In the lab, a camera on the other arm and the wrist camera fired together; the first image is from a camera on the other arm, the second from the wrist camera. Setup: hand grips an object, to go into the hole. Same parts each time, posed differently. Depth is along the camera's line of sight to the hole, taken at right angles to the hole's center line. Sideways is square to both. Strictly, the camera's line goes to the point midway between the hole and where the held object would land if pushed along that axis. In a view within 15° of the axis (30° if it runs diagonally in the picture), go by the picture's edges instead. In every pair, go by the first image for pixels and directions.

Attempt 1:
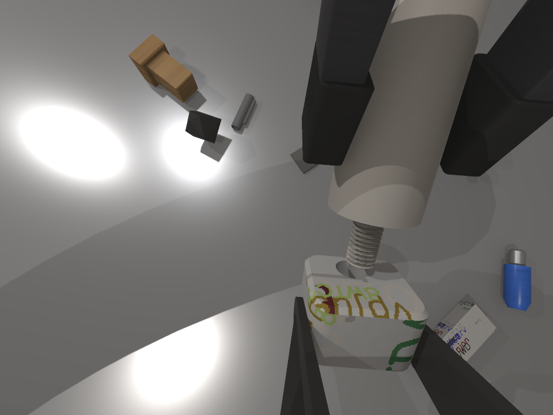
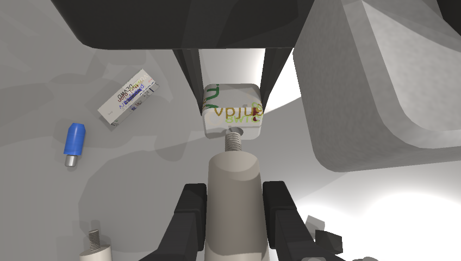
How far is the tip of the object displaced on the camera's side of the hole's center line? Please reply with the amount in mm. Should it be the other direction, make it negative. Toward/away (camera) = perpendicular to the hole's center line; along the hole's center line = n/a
+2
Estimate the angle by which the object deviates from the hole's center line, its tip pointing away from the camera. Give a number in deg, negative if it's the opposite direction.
0
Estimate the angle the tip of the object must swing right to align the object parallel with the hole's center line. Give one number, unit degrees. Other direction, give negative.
0
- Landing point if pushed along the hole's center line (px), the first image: (356, 273)

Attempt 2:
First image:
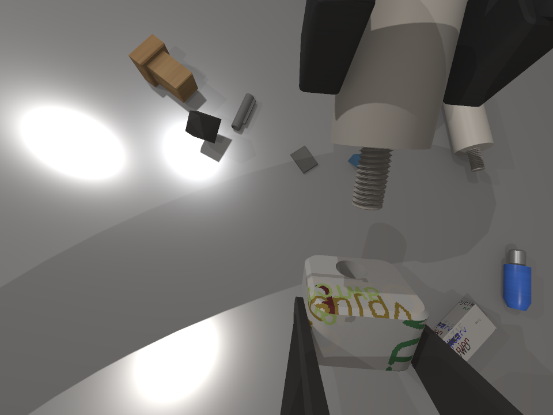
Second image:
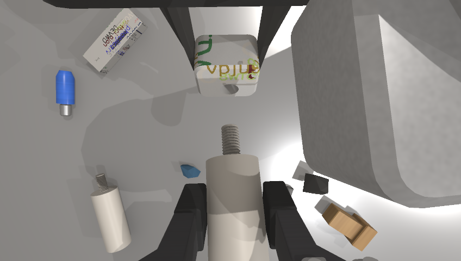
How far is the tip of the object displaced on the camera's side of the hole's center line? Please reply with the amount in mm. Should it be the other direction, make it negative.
0
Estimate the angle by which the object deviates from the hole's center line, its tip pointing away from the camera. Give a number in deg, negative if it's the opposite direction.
0
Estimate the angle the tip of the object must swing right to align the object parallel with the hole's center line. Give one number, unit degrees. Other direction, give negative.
-2
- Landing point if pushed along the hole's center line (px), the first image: (352, 269)

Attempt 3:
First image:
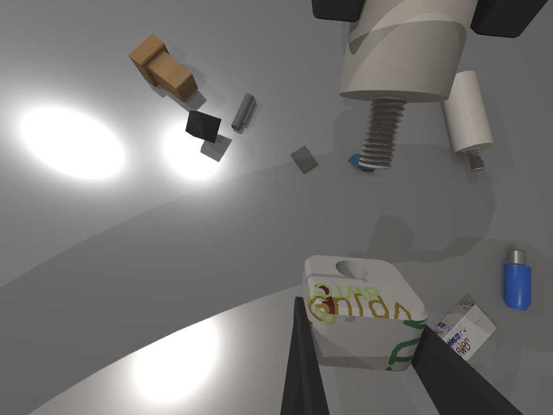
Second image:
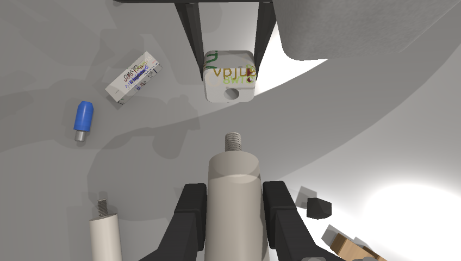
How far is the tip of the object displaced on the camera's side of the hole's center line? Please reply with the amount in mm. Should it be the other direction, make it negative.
0
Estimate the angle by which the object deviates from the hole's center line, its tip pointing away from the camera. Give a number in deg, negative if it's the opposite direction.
0
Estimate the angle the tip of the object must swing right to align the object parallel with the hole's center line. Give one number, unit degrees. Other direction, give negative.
0
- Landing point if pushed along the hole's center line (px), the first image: (351, 269)

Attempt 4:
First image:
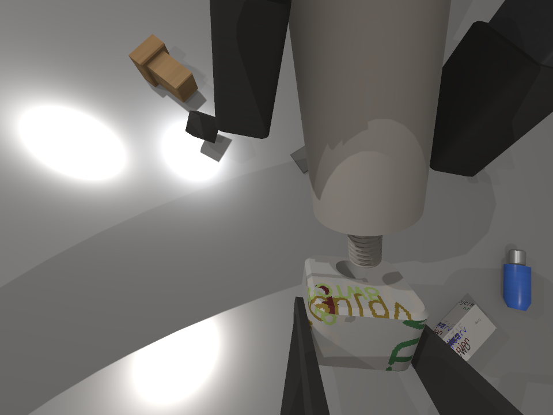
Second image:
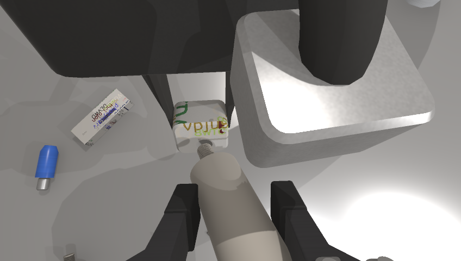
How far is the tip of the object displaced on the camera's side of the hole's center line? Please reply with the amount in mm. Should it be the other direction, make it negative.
+8
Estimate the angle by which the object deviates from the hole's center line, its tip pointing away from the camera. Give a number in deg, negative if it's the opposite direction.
+15
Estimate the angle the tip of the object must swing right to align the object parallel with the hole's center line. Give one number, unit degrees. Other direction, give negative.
-10
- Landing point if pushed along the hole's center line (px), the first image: (358, 284)

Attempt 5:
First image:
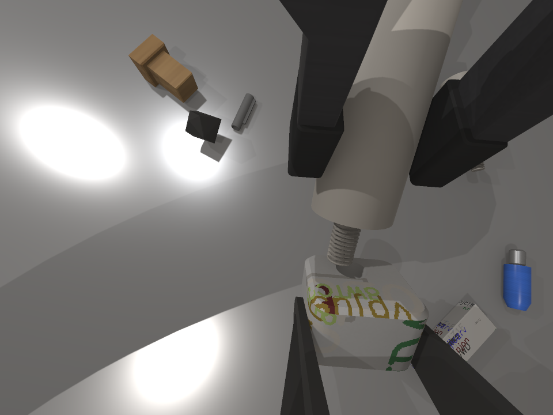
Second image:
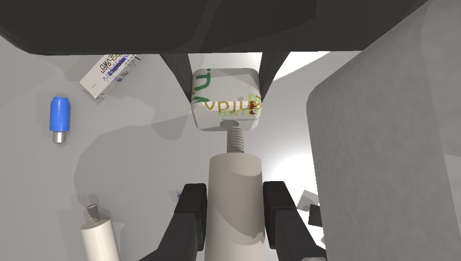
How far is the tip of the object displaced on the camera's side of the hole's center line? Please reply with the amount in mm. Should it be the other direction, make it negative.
-3
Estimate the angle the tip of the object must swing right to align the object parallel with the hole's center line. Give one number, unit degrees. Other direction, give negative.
+2
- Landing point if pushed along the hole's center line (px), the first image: (338, 261)
